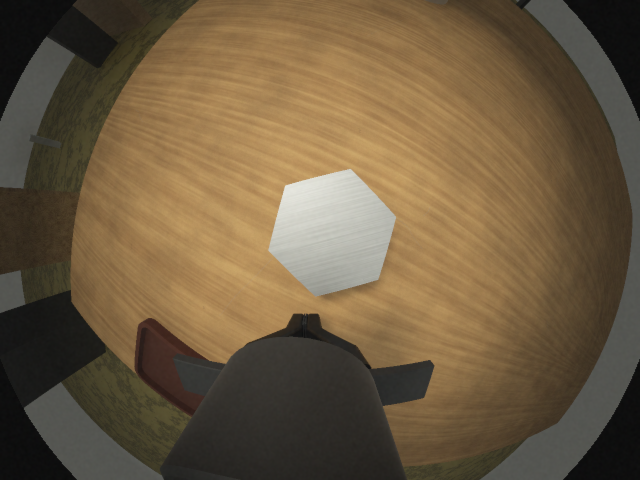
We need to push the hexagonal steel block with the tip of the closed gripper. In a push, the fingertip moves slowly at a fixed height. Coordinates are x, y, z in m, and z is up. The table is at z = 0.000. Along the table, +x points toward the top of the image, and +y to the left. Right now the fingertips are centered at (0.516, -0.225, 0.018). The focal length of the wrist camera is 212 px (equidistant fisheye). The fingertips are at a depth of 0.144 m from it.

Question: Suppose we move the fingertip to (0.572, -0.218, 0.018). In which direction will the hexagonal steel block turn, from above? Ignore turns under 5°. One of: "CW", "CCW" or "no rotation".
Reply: CW

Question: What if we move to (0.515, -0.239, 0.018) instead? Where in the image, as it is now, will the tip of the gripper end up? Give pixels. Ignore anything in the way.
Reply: (325, 327)

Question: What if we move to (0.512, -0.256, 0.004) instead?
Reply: (347, 321)

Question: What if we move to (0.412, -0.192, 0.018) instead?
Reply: (275, 414)

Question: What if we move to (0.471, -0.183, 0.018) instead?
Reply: (257, 369)

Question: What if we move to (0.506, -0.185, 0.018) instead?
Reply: (254, 335)
